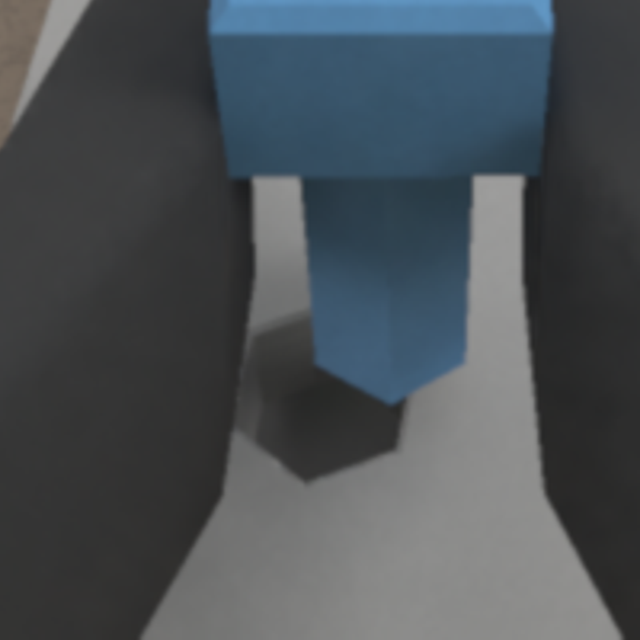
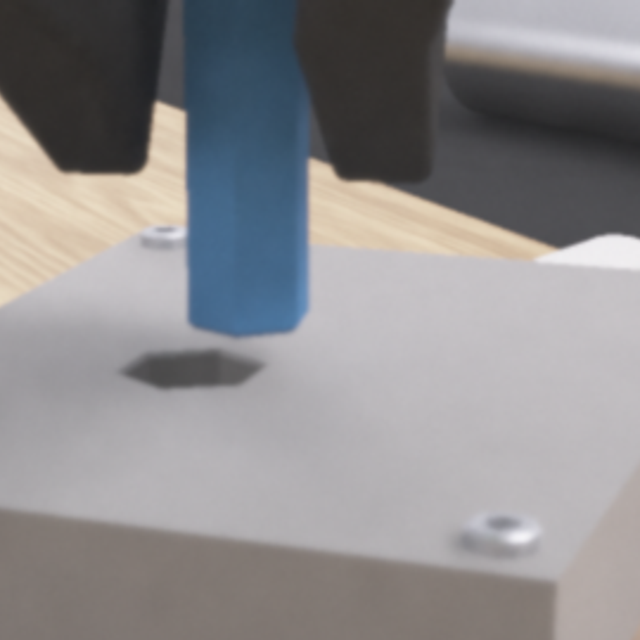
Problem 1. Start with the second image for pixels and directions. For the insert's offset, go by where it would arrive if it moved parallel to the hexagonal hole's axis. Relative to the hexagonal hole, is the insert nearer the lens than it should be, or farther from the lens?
Farther
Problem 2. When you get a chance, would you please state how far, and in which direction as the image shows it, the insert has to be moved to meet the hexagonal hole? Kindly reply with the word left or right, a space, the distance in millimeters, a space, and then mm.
left 5.4 mm
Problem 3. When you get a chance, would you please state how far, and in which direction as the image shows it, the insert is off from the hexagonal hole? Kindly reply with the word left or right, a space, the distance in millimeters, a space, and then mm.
right 5.4 mm
